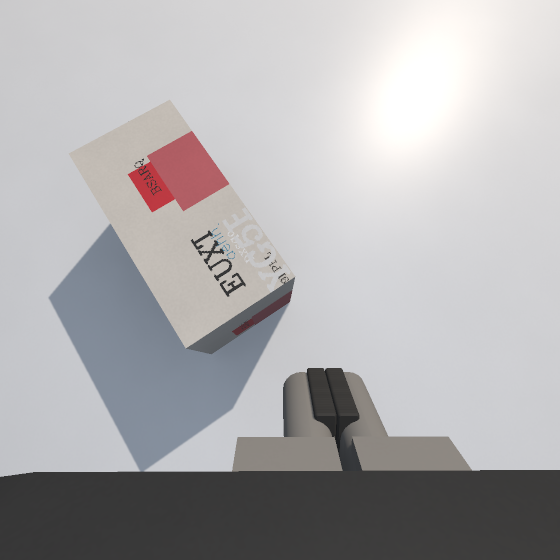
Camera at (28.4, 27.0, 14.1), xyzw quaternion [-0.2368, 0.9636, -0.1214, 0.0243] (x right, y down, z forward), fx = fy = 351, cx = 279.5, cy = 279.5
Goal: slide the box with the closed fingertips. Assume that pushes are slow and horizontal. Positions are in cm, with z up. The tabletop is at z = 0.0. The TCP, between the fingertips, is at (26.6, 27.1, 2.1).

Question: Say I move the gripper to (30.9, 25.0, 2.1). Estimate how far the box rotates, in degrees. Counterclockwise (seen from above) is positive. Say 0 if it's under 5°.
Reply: 0
